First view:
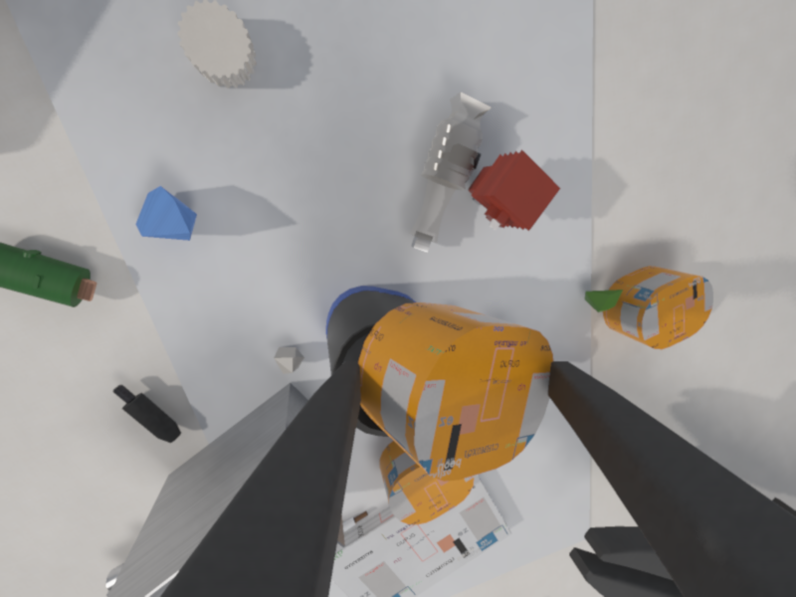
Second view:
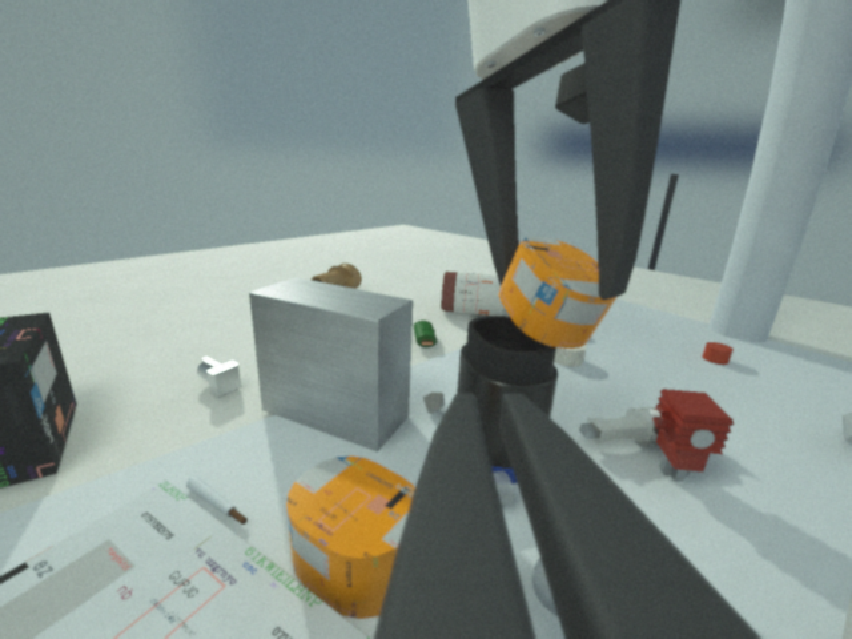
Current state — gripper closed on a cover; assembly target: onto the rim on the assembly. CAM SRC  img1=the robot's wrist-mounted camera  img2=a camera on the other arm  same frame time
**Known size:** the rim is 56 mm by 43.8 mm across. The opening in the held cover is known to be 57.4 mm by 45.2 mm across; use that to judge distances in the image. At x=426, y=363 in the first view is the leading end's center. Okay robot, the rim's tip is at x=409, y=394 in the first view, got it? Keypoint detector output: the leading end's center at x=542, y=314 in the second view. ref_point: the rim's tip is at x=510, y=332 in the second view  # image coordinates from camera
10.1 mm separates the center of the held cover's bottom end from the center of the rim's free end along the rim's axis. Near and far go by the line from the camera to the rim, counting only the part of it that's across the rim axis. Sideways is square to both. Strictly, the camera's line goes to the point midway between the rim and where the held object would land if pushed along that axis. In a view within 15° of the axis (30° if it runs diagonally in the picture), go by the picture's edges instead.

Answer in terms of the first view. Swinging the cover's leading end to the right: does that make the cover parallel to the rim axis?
Yes
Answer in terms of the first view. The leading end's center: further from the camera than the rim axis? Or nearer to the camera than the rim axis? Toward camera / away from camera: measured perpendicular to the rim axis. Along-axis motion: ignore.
Nearer
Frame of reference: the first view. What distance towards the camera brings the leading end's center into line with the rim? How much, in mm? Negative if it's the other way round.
-15
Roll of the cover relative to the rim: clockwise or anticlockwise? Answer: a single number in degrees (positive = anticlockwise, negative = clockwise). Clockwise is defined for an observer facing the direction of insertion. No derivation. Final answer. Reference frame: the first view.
2
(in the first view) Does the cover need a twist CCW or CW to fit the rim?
It needs a 2° twist CW.
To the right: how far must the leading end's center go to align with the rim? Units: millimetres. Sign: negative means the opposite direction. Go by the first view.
-12
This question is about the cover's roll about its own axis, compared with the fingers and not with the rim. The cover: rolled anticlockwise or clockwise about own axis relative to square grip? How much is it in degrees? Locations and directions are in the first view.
Clockwise, 12°
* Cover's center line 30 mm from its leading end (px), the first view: x=484, y=396
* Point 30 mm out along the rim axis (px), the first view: x=432, y=440
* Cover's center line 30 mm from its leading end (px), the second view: x=565, y=270
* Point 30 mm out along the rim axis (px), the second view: x=517, y=282
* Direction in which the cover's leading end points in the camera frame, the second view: [-0.25, 0.78, 0.58]
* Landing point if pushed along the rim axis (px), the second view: x=539, y=330
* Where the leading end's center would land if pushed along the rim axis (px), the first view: x=418, y=352
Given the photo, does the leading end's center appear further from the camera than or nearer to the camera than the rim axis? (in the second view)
Further
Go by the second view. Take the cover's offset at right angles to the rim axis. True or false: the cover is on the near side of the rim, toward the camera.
False
